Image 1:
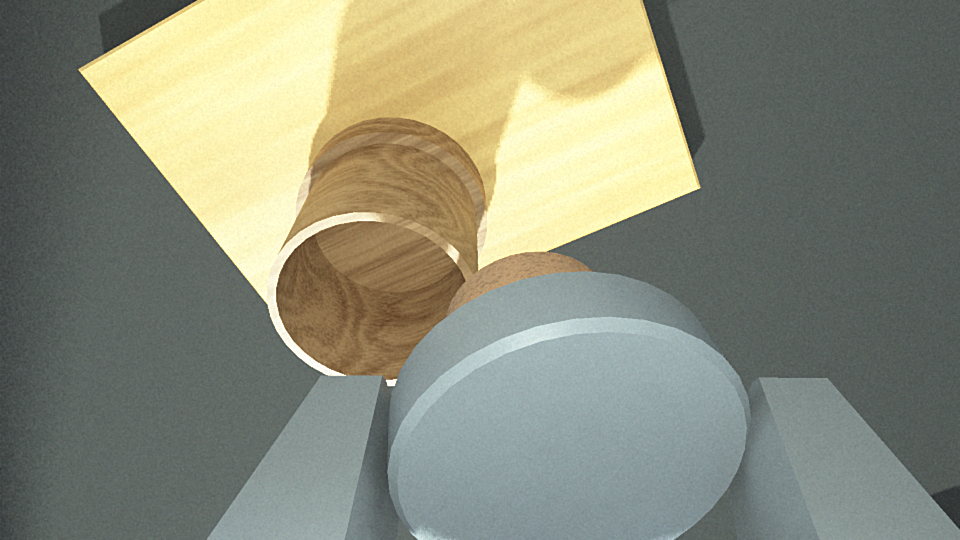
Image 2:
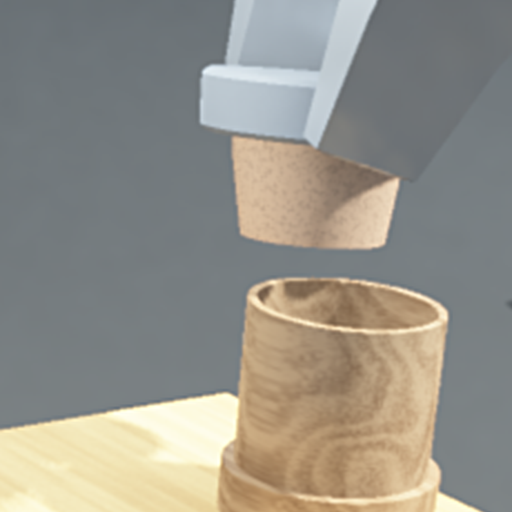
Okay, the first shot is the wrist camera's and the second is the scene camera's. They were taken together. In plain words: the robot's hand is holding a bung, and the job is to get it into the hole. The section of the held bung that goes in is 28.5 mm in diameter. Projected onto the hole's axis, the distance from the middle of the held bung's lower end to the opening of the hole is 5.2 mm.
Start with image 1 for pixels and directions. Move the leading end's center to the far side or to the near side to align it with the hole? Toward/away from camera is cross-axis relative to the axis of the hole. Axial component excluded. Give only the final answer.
far side
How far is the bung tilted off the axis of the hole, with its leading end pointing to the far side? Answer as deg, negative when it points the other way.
1
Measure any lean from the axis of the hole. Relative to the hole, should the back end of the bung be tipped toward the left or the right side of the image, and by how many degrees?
Toward the left side, 5 degrees
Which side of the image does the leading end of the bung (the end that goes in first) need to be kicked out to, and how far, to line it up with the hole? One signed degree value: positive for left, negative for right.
-5°
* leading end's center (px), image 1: (528, 324)
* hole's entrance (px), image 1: (374, 307)
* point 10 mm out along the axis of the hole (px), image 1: (365, 348)
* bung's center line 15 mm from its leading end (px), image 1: (550, 396)
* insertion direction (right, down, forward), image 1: [-0.02, -0.52, 0.85]
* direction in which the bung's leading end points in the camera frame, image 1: [-0.12, -0.51, 0.85]
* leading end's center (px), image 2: (312, 237)
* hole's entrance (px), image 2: (348, 304)
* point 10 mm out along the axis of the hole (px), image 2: (355, 243)
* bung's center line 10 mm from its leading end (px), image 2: (316, 178)
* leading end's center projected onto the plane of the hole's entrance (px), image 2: (309, 267)
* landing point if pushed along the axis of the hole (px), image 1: (525, 304)
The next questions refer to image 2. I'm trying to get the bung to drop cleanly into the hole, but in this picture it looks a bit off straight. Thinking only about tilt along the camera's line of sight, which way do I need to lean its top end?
Toward the camera
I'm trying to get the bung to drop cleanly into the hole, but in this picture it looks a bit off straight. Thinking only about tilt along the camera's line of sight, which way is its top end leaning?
Away from the camera
